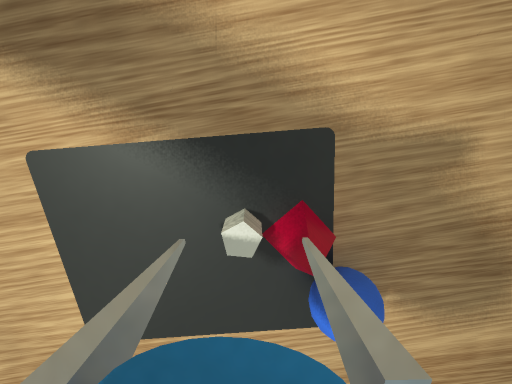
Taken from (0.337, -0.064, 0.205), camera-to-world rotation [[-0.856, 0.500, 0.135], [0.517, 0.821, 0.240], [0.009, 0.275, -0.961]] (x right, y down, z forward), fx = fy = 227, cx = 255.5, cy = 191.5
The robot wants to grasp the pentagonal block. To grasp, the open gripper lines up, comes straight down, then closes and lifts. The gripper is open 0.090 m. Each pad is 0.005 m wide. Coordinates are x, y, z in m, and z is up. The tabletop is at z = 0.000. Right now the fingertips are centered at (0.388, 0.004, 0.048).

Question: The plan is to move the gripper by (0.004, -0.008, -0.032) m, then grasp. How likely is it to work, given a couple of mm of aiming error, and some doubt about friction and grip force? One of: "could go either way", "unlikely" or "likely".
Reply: unlikely

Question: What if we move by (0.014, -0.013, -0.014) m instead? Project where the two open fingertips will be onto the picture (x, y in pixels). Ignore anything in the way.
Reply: (166, 228) and (275, 227)

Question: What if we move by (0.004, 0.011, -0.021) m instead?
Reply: (196, 241) and (299, 240)

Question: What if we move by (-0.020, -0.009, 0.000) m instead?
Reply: (199, 218) and (319, 217)

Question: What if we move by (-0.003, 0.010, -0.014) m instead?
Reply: (199, 240) and (307, 239)

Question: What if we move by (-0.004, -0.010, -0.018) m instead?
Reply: (187, 219) and (295, 218)

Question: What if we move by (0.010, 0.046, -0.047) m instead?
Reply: (217, 257) and (305, 256)

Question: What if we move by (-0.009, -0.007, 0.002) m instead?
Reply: (188, 229) and (309, 227)

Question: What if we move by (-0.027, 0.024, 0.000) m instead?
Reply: (231, 248) and (347, 247)
